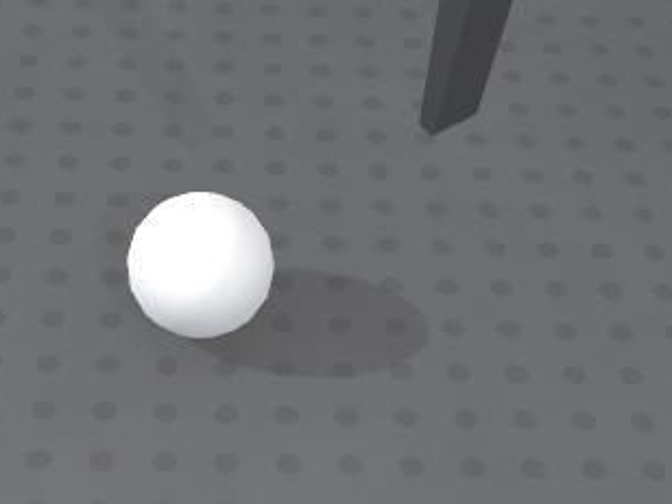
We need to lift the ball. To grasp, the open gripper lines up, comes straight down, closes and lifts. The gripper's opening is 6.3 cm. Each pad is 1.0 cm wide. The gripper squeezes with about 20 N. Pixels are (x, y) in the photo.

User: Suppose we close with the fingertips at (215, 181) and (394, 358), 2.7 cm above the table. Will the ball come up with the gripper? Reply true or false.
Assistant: false
